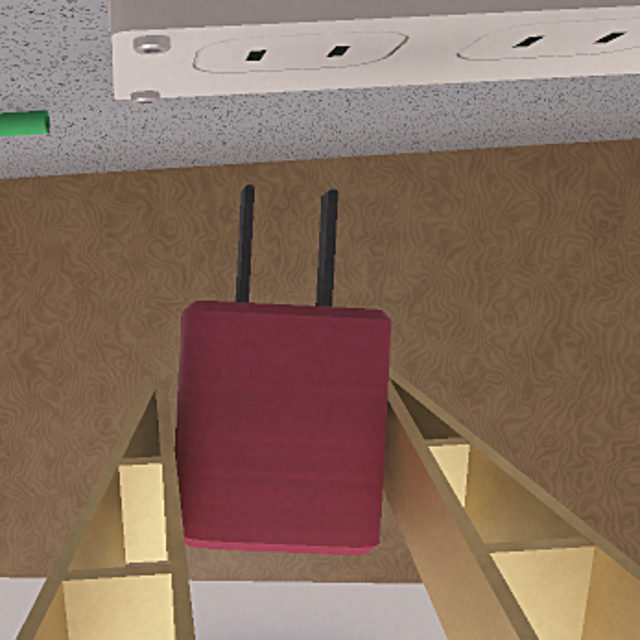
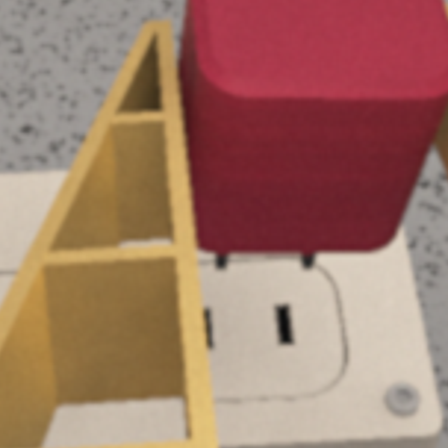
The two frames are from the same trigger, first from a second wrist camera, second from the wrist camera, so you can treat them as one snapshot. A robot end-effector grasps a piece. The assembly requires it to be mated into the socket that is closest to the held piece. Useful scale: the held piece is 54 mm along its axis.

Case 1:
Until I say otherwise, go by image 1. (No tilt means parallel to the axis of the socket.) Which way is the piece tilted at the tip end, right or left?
Right
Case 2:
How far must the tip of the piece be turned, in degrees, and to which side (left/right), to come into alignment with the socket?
6 degrees, left
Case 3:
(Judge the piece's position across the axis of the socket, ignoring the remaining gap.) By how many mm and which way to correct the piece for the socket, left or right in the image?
2.3 mm right
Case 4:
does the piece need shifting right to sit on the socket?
yes
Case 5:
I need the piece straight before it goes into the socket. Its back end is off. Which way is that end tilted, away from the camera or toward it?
Toward the camera.
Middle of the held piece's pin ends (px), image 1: (288, 189)
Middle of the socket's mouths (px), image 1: (297, 53)
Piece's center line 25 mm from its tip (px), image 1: (280, 351)
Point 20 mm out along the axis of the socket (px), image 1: (303, 185)
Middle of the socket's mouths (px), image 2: (244, 326)
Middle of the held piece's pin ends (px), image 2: (261, 252)
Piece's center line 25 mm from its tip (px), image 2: (287, 152)
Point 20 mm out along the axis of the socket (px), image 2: (246, 255)
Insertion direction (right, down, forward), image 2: [0.03, 0.71, 0.71]
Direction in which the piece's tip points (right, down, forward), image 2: [-0.09, 0.68, 0.73]
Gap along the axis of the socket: 2.04 cm
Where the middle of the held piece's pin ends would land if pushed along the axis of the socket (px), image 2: (258, 324)
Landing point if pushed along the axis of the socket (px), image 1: (282, 54)
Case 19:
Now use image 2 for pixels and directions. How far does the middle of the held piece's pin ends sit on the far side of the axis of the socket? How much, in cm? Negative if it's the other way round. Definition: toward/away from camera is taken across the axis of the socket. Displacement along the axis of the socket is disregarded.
0.05
